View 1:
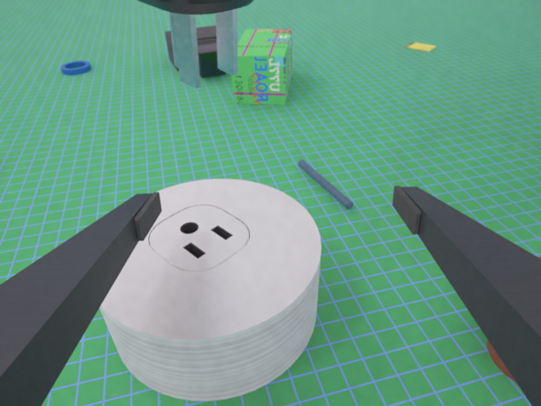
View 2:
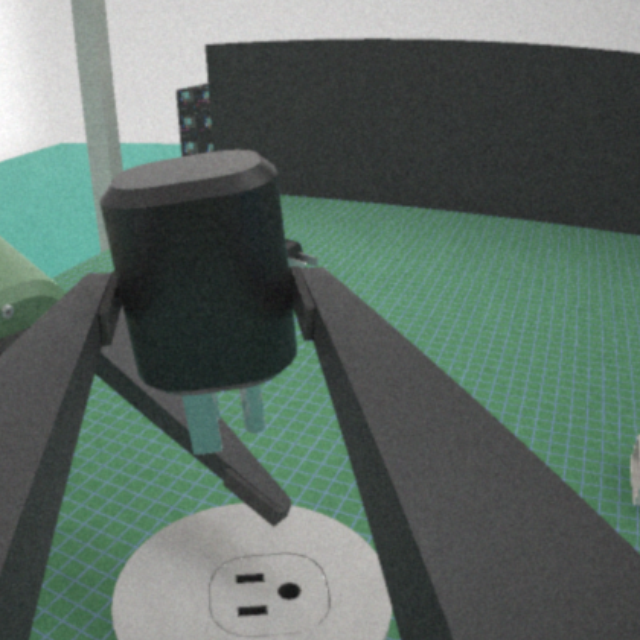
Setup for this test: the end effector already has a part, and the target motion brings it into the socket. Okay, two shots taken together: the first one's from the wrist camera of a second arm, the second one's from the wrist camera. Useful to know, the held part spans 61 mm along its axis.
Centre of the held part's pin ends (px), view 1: (197, 72)
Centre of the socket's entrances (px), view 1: (199, 234)
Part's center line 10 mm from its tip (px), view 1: (194, 34)
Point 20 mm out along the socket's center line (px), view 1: (191, 190)
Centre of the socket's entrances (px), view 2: (269, 592)
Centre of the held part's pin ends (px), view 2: (230, 432)
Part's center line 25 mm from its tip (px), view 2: (214, 336)
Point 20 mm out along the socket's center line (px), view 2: (268, 546)
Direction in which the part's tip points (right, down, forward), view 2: [0.16, 0.91, 0.39]
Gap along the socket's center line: 60.9 mm
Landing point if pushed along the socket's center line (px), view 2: (240, 601)
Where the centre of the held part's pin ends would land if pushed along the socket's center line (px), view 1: (219, 241)

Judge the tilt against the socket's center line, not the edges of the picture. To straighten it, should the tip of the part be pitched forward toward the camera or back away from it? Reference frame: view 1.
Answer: The tip should be pitched forward toward the camera.

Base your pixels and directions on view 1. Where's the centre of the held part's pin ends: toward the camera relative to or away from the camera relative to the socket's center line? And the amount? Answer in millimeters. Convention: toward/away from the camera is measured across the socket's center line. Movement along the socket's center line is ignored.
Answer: Toward, 5.4 mm

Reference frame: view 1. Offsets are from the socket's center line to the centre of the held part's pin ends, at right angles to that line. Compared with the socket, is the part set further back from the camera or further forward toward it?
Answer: Further forward

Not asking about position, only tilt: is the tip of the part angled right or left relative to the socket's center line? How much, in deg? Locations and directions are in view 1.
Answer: Left, 3°

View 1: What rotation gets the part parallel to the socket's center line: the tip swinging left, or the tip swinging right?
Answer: Right

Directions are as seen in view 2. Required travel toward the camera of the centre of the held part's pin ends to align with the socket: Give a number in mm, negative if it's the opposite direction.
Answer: -2.8

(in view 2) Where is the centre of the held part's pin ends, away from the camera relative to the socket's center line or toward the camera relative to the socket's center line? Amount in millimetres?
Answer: Toward, 2.8 mm
